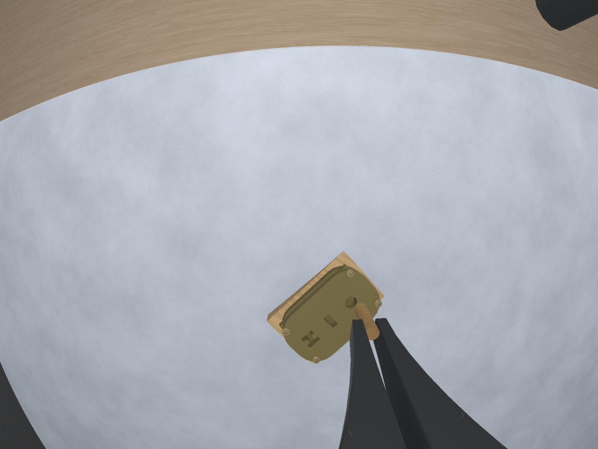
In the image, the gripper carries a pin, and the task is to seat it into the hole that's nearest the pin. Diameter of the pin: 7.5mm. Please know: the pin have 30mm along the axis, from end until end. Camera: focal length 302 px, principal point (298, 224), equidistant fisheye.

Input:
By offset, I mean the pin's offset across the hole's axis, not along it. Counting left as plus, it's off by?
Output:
-2.2 mm
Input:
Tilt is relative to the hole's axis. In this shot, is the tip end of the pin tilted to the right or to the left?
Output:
It's tilted to the right.
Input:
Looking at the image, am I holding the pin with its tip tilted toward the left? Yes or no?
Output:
No
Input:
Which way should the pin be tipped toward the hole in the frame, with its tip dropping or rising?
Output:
dropping
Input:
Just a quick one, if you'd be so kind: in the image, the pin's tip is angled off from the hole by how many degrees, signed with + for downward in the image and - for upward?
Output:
-8°
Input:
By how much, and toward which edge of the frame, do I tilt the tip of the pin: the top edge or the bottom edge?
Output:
8° toward the bottom edge
